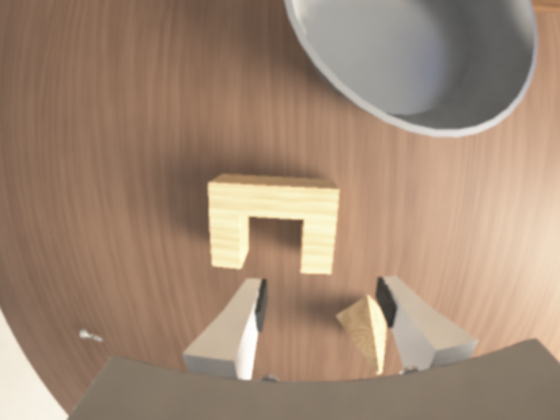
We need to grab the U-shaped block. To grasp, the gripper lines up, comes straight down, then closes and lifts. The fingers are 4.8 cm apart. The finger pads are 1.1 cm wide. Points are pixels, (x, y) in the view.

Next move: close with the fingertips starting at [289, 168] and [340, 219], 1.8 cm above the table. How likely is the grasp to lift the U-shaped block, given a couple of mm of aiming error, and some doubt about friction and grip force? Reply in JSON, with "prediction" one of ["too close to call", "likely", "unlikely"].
{"prediction": "unlikely"}
